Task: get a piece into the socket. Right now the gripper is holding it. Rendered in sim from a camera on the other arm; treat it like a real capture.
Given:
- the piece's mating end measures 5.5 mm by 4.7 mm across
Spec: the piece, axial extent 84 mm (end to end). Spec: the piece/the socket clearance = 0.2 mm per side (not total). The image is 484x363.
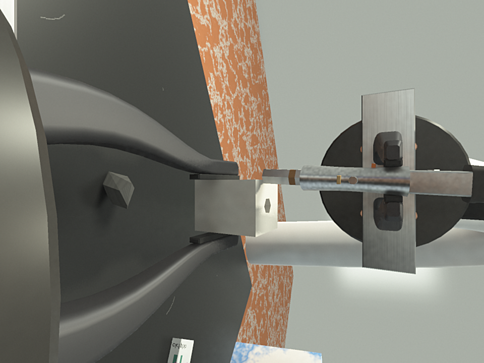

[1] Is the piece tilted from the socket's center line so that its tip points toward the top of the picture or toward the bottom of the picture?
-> Up
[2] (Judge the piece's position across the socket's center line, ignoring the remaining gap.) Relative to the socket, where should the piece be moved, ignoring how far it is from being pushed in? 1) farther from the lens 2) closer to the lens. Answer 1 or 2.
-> 1
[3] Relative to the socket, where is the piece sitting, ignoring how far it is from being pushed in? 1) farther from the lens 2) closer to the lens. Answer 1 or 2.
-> 2
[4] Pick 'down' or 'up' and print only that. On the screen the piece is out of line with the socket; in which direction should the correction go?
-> down
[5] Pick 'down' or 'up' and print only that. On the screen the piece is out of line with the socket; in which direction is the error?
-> up
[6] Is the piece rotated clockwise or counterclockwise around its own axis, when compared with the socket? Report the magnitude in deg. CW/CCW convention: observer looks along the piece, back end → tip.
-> Unclear from this view: probably between 8° clockwise and 21° counterclockwise. A closer look or another angle would help.
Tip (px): x=264, y=176
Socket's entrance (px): x=267, y=205
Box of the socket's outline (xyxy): [264, 198, 270, 213]
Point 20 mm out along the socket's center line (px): x=327, y=208
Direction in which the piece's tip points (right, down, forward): [-0.89, -0.04, 0.45]
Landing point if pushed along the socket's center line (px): x=262, y=176
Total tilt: 3°
